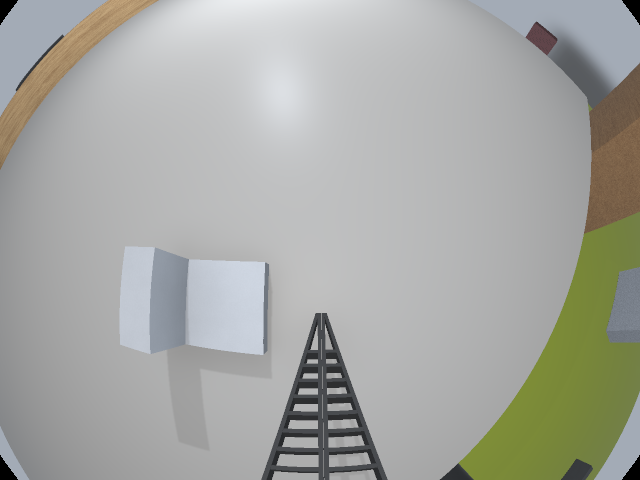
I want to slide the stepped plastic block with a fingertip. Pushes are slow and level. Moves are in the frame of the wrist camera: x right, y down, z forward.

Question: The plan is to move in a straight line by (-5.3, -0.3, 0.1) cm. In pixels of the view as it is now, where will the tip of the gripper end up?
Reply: (237, 308)

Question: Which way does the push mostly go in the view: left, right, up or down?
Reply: left

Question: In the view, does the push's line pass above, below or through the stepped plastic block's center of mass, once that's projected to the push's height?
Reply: Through it

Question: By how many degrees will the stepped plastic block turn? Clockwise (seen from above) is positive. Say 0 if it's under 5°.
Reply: 0

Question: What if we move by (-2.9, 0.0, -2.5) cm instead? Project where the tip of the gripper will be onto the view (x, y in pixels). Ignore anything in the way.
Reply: (264, 329)

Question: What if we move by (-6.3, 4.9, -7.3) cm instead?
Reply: (184, 446)

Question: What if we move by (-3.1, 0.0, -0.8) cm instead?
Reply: (268, 319)

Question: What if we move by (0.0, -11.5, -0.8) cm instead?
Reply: (321, 126)

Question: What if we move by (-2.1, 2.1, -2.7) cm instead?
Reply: (281, 367)
